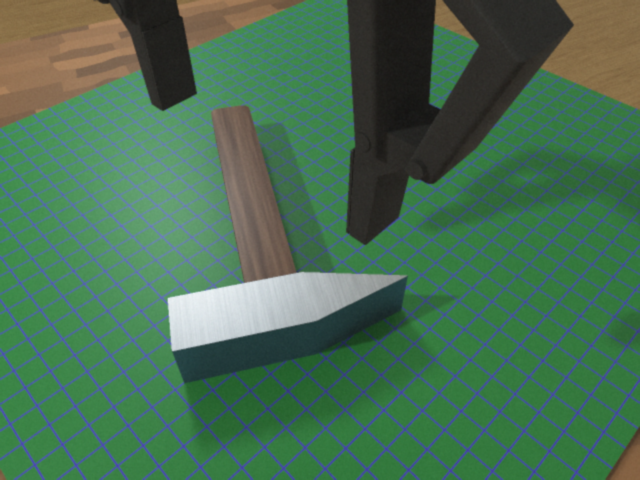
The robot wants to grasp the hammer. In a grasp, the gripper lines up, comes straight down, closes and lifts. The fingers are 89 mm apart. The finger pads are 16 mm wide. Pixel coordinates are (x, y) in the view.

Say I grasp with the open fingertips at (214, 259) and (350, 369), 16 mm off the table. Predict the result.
It's held firmly, and lifts cleanly.
